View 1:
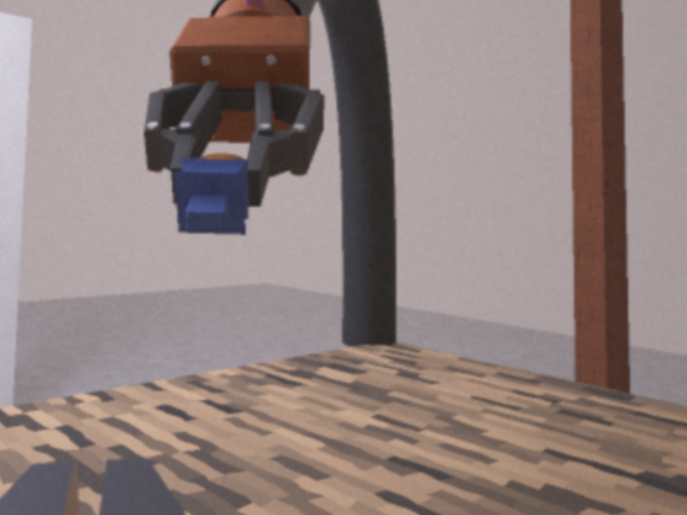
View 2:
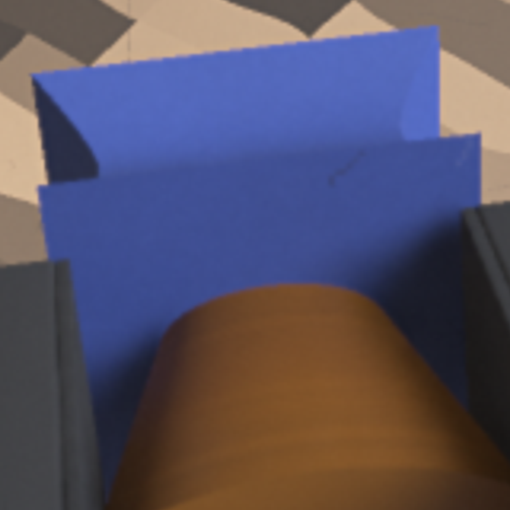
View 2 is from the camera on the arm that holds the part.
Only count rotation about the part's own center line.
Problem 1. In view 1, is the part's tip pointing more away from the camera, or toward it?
toward
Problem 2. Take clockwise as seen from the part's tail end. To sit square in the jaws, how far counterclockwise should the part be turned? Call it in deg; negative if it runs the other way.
0.5
